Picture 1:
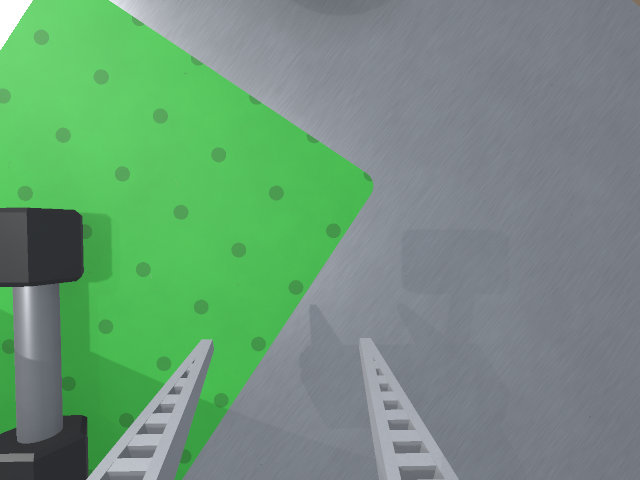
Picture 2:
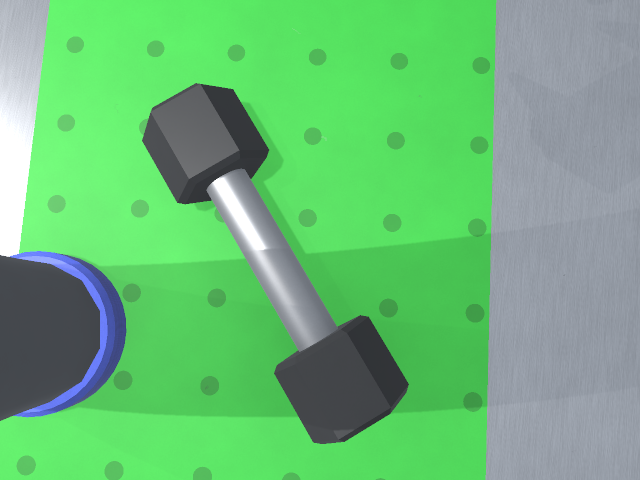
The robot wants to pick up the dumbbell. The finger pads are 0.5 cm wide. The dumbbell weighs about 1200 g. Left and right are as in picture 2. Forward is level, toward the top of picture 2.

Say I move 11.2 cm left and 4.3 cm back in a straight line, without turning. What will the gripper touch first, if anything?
Nothing
